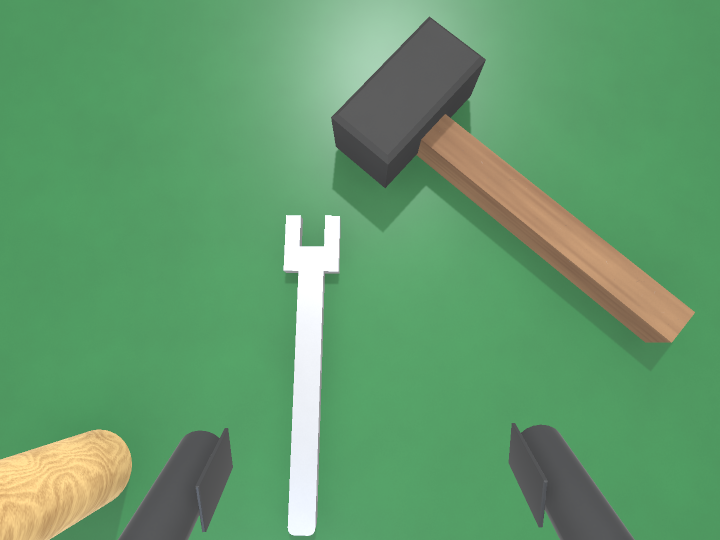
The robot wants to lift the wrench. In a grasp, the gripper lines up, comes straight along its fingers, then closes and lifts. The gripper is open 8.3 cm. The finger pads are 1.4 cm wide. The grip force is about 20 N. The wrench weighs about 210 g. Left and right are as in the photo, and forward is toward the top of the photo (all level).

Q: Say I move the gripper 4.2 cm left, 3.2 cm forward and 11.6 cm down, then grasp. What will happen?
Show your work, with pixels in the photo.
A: Open fingertips: [225, 340] and [367, 337]
Their height above the table: 0.9 cm
Way in: clear.
The fingers overlap it by 0.3 cm from their tips.
Width at the pads: 1.5 cm
Once gripped, the pads press on it head-on.
Weight: about 210 g
Center of mass: [309, 350]
The pads can hold that.
Answer: It's held firmly, and lifts cleanly.
